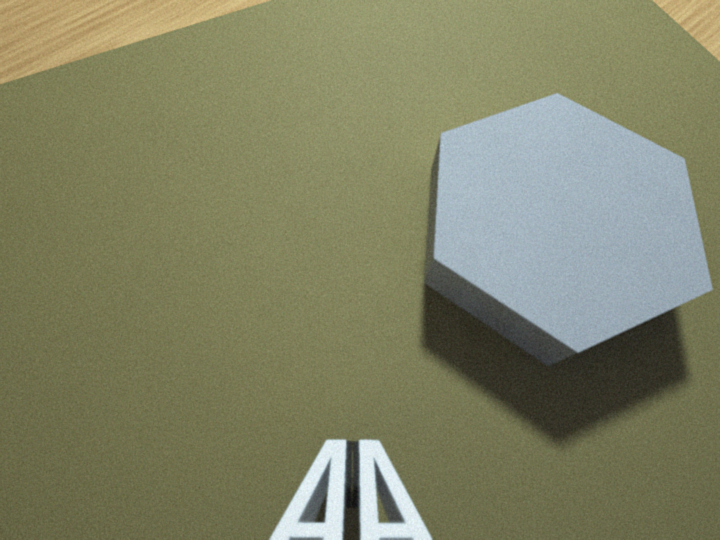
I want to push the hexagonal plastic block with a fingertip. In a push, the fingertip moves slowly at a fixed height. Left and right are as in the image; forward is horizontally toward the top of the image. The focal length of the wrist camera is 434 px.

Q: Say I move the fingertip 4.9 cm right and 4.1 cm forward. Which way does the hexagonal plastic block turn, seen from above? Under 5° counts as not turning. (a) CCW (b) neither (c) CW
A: a

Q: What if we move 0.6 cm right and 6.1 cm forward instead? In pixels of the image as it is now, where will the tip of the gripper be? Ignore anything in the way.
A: (374, 226)
